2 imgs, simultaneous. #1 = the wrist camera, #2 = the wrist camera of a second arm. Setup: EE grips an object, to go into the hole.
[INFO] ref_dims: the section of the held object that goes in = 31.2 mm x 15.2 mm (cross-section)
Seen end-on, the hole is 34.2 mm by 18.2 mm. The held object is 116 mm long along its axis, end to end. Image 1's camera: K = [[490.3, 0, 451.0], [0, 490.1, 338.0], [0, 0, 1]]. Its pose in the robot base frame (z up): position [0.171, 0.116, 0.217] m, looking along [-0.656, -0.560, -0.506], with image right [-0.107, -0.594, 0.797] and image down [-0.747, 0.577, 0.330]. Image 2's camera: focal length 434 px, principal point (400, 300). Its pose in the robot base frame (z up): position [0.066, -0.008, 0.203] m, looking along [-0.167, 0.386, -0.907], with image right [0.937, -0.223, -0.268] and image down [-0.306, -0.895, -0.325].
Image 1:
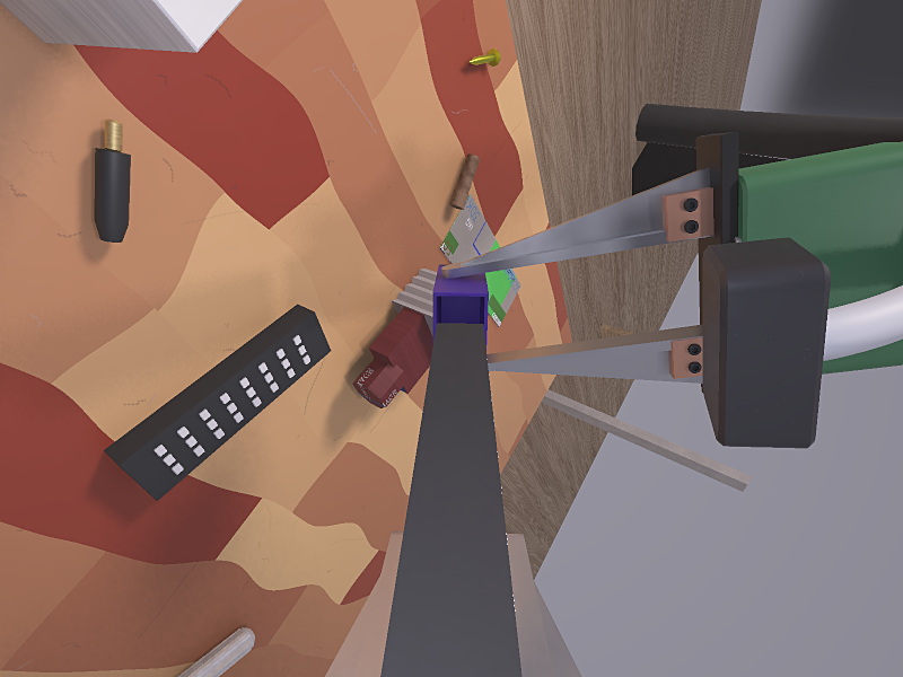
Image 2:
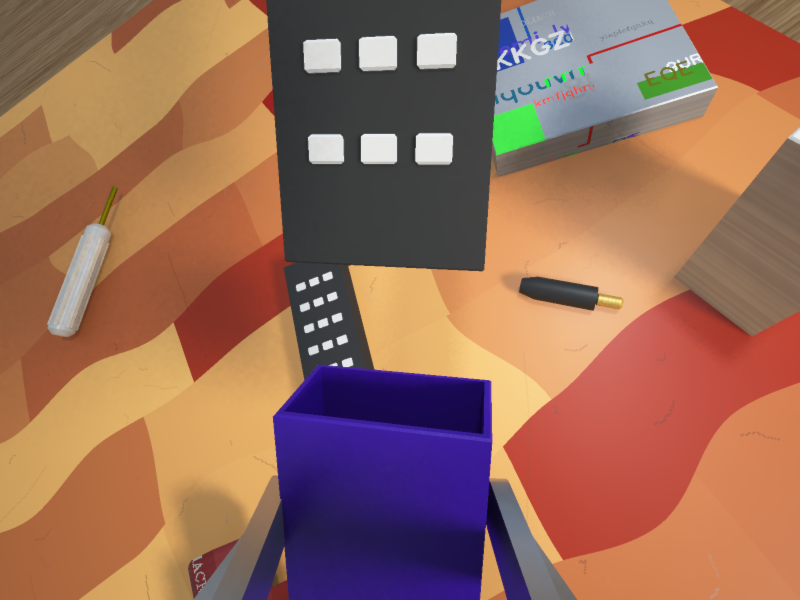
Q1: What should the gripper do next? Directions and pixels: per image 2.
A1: It's lined up and straight, so slide it straight in.
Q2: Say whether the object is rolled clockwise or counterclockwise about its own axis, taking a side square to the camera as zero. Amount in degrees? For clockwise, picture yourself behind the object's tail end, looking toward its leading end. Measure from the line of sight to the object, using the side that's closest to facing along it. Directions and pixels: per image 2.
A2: 12.1° clockwise
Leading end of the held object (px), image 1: (459, 366)
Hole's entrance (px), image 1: (459, 338)
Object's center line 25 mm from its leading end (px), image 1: (458, 402)
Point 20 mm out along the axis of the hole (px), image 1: (459, 359)
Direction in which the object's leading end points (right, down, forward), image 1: [0.02, -0.36, 0.93]
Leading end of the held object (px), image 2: (390, 257)
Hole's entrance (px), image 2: (390, 395)
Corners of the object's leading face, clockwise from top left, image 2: (284, 262), (319, 246), (484, 253), (484, 271)
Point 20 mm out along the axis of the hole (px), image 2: (390, 292)
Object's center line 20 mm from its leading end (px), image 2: (390, 131)
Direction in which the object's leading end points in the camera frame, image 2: [-0.01, 0.96, 0.29]
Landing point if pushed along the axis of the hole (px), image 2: (390, 395)
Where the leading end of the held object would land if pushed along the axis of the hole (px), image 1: (459, 338)
